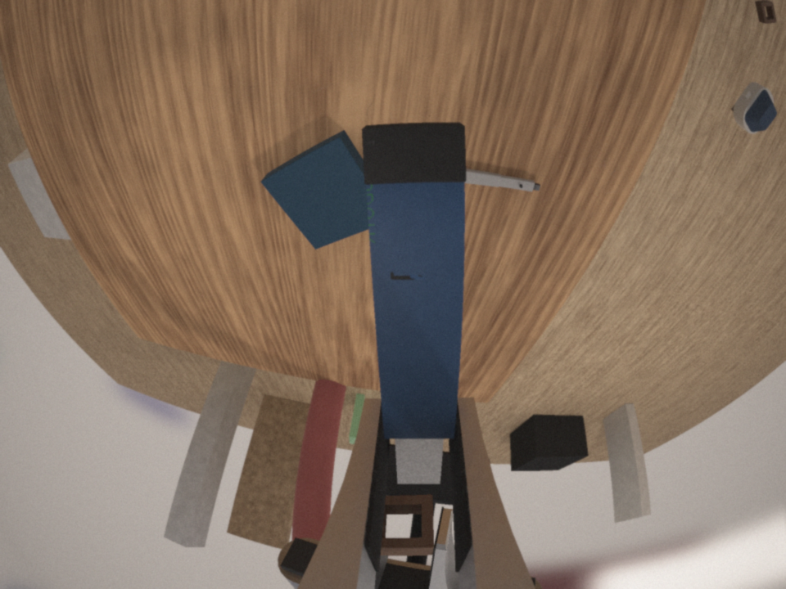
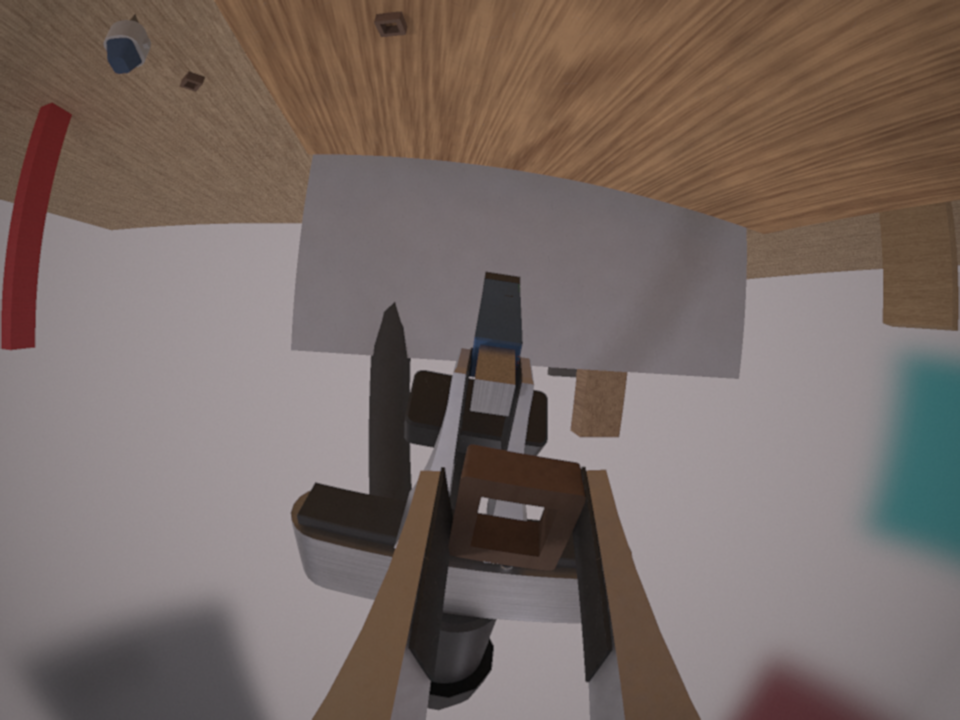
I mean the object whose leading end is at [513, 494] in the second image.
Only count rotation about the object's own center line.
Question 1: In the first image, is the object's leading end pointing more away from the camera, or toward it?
Toward

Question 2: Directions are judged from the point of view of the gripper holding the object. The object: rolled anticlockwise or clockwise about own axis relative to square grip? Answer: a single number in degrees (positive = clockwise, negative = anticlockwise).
12

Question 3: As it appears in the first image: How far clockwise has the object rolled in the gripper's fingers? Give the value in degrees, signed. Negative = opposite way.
-12
